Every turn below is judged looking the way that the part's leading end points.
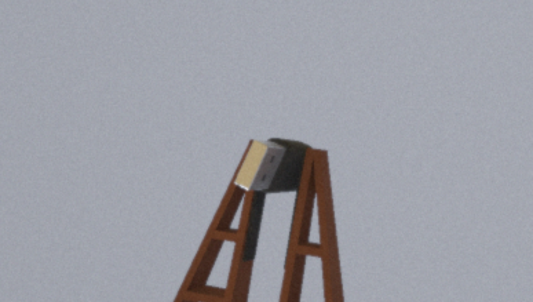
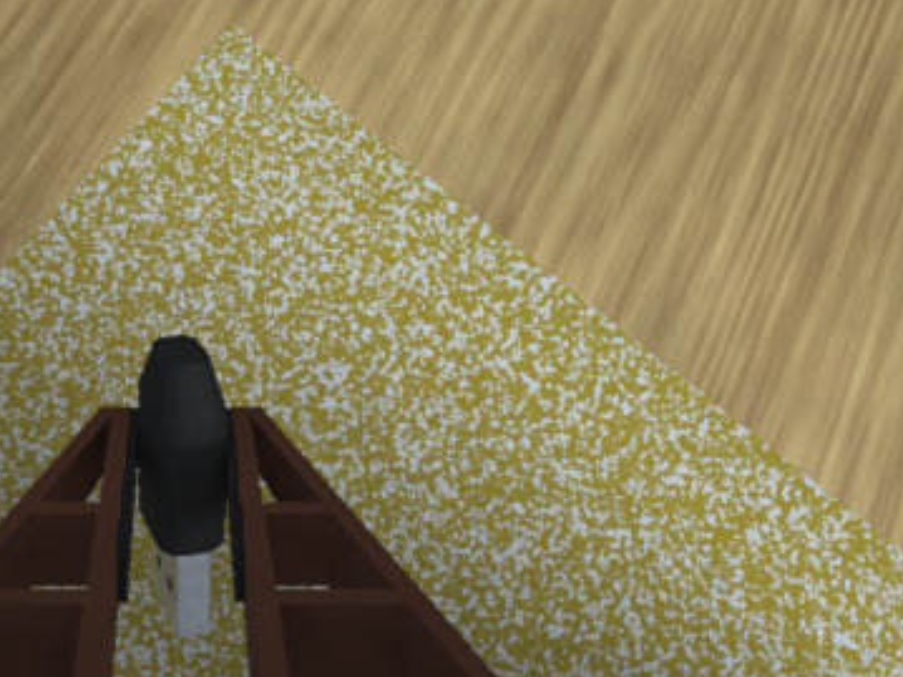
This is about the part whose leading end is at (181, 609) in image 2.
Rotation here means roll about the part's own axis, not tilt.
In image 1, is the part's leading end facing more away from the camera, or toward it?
Toward

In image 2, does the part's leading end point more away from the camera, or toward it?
Away

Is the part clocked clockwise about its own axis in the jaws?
No
